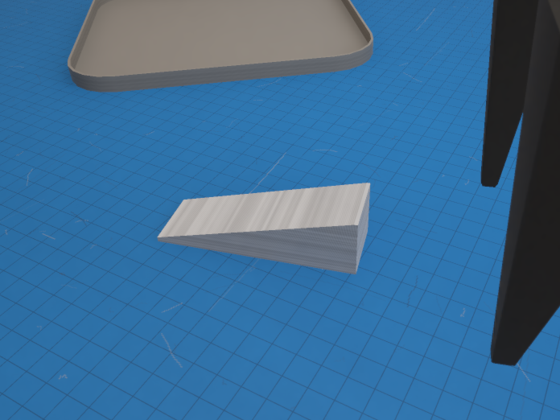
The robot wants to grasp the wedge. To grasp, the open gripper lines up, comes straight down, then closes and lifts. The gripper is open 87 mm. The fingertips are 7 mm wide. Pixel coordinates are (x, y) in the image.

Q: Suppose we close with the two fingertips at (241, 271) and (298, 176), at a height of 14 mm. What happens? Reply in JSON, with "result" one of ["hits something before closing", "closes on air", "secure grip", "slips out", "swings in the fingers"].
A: {"result": "secure grip"}
